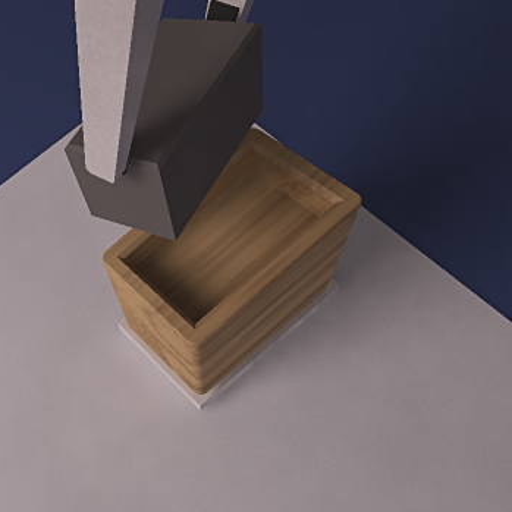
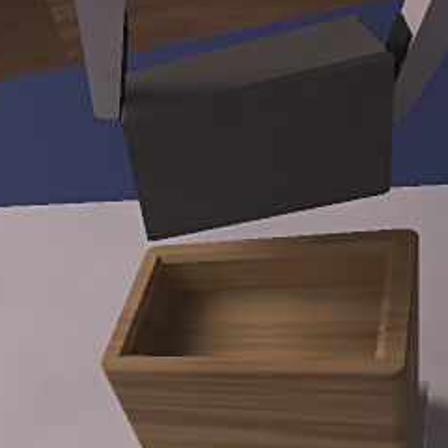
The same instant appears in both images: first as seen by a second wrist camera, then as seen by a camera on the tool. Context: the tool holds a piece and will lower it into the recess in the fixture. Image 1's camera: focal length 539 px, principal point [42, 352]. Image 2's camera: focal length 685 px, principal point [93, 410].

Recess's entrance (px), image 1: [224, 229]
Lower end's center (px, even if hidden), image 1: [176, 165]
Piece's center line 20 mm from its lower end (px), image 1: [163, 98]
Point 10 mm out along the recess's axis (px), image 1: [225, 207]
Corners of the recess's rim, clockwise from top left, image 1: [123, 256], [251, 144], [335, 200], [195, 321]
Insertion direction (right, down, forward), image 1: [0.29, 0.33, 0.90]
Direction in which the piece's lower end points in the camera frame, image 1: [0.35, 0.46, 0.82]
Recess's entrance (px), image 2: [254, 299]
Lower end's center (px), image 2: [256, 191]
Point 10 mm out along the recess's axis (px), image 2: [245, 259]
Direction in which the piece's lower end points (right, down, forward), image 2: [0.25, 0.73, 0.64]
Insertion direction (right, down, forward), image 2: [0.34, 0.61, 0.72]
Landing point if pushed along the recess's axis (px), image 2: [267, 244]
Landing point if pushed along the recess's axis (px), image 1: [179, 196]
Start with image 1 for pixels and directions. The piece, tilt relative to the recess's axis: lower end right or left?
Right
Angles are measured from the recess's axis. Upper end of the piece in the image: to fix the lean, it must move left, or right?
right
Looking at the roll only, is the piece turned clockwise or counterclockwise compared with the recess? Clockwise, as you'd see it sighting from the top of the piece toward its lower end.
Counterclockwise
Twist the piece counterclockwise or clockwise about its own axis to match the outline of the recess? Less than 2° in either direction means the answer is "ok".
Clockwise
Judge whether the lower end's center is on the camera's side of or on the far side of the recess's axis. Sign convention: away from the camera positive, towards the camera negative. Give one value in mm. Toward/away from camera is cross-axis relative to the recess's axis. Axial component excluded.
12
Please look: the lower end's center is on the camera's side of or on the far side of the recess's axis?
Far side
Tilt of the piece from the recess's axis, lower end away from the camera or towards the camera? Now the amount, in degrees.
Towards, 8°
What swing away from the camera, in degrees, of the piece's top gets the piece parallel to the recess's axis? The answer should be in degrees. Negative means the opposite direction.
-8
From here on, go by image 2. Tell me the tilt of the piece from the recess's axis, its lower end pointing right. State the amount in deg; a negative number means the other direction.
-5
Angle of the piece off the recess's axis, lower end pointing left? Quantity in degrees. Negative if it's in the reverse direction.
5
